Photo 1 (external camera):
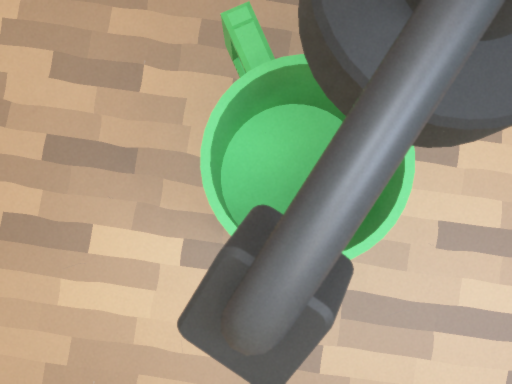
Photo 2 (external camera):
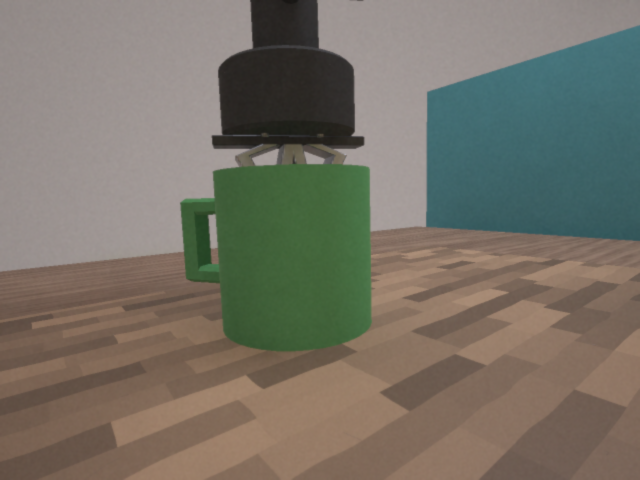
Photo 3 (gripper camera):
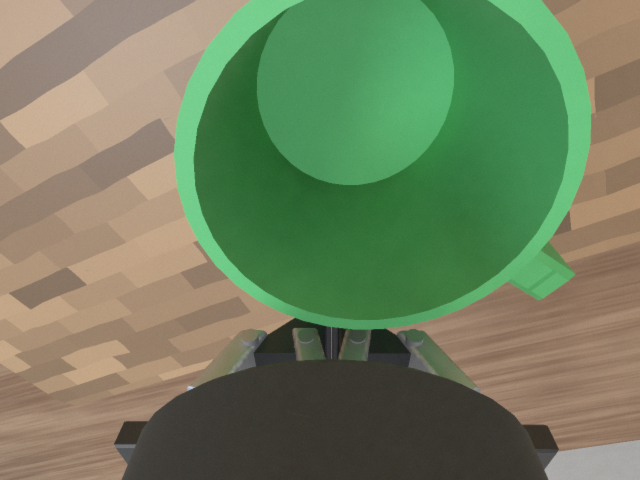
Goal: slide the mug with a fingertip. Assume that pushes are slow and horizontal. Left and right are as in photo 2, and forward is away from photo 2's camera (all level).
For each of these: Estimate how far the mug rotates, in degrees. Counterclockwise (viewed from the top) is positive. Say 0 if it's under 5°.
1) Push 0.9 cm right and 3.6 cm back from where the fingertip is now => -6
